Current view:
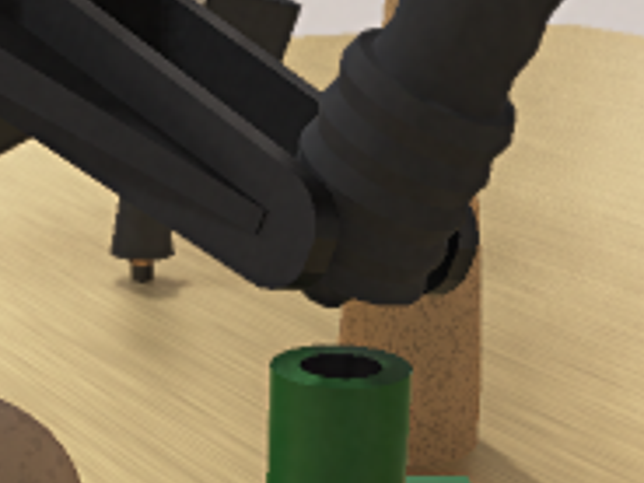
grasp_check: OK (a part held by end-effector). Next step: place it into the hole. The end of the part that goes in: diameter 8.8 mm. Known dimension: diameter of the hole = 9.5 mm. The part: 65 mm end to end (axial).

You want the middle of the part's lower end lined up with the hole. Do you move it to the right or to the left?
Right
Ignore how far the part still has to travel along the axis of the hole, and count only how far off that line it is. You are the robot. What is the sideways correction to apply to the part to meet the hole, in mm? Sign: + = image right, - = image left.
+3 mm
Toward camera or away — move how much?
5 mm toward the camera.
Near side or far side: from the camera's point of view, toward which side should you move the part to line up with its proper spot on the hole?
Near side
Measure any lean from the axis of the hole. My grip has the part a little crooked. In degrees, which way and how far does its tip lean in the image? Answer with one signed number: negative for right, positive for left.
24°
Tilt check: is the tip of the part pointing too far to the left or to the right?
left
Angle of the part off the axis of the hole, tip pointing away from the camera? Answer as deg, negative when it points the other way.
+13
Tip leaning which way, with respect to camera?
Away from the camera.
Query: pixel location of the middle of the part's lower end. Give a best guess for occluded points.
(320, 293)
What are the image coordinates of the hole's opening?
(341, 365)
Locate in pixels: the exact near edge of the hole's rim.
(340, 378)
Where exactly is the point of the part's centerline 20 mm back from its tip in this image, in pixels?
(396, 153)
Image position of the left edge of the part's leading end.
(299, 284)
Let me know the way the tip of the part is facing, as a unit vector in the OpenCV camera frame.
[-0.42, 0.75, 0.51]
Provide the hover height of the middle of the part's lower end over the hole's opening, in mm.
7 mm
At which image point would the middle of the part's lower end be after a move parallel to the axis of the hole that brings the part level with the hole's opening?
(318, 352)
